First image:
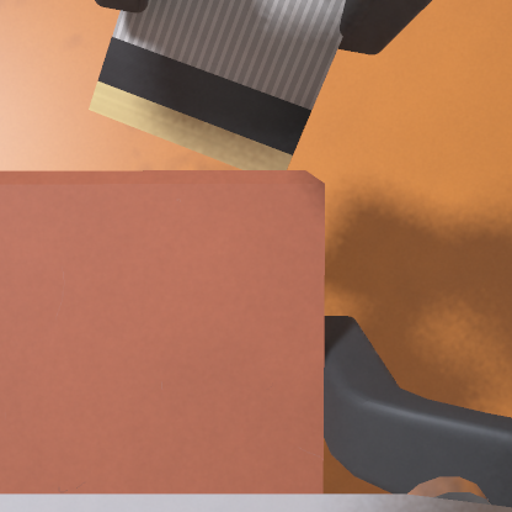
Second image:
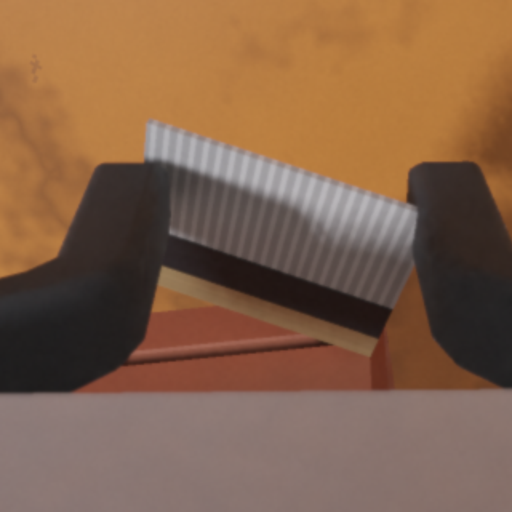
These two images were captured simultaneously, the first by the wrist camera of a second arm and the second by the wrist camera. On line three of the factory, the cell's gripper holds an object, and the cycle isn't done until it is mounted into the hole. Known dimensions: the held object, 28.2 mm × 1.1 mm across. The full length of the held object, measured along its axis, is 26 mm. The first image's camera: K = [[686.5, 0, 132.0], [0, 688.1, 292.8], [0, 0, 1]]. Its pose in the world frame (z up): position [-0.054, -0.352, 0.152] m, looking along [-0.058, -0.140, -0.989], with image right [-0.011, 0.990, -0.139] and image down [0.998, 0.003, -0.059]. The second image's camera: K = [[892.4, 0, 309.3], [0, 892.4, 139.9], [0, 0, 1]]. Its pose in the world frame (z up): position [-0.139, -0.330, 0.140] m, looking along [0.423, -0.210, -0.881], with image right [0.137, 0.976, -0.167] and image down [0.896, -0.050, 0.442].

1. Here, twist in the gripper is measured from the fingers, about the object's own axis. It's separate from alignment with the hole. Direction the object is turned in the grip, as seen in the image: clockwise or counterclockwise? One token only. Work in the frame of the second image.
clockwise
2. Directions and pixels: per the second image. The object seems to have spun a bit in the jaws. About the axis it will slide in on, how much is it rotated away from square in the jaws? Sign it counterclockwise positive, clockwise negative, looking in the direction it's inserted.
-16.1°
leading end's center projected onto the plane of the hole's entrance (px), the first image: (182, 188)
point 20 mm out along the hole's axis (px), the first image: (148, 41)
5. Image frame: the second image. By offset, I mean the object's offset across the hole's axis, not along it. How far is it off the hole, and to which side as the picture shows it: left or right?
4 mm to the right
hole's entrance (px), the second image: (223, 349)
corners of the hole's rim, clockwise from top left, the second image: (106, 355), (345, 331), (345, 342), (103, 366)
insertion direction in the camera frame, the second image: [0.15, 0.85, 0.50]
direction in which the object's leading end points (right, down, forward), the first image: [-0.33, 0.89, 0.32]
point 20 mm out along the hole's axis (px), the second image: (186, 210)
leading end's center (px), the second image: (252, 312)
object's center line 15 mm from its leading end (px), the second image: (273, 235)
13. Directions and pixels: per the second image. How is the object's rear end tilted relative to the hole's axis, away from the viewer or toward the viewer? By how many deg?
22.0 deg toward
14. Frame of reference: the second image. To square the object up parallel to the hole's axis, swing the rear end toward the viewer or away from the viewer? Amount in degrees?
22.0 deg away
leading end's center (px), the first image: (182, 146)
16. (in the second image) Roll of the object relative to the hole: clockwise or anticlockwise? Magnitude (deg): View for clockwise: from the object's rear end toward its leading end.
13.6 deg clockwise
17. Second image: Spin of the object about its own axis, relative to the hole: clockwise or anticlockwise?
clockwise
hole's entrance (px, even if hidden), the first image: (149, 189)
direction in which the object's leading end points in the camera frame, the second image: [-0.19, 0.66, 0.73]
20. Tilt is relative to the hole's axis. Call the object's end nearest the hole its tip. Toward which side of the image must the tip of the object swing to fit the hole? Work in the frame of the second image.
Right
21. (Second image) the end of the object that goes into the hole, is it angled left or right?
left
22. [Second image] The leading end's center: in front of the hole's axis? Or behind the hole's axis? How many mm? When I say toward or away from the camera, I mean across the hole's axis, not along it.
2 mm in front
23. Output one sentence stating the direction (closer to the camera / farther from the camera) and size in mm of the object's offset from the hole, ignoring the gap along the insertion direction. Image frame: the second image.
The object is 2 mm closer to the camera.
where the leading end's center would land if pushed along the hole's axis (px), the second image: (261, 349)
